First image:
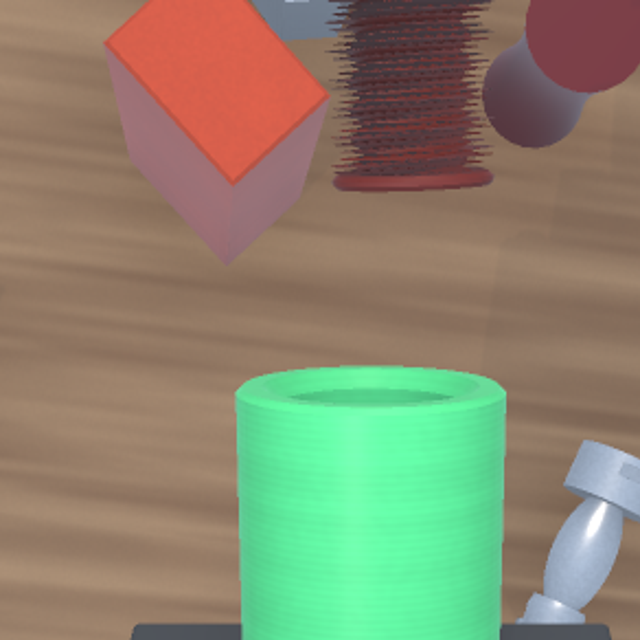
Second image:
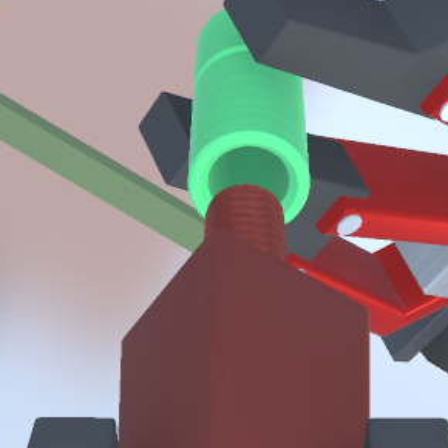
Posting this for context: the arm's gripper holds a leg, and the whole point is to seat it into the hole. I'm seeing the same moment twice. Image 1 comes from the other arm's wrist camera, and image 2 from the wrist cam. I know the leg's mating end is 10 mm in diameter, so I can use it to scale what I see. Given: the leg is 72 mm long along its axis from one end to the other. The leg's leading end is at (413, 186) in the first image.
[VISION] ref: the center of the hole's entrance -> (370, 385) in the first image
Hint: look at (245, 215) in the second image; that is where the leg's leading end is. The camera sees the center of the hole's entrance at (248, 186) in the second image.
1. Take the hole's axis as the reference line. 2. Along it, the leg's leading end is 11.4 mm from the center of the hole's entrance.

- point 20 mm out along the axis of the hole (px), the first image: (370, 30)
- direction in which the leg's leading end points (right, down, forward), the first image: [0.04, 0.95, 0.32]
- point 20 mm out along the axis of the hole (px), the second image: (249, 279)
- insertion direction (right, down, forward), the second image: [0.01, -0.71, 0.70]
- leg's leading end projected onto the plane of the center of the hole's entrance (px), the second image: (245, 164)
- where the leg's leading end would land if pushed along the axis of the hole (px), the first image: (411, 379)
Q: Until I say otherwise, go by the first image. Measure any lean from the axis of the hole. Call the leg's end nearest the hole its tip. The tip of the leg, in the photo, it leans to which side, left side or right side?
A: right
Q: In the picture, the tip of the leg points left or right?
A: right
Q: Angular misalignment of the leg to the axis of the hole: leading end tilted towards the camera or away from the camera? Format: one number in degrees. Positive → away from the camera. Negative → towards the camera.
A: 0.7
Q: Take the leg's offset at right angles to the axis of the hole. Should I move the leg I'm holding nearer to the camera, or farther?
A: I should move it nearer.
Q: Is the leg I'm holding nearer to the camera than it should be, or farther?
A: It's farther than it should be.
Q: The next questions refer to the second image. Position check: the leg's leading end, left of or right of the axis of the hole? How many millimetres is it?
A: left, 0.5 mm
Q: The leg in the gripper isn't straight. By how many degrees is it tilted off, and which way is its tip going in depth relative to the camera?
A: 2.1°, tip toward the camera
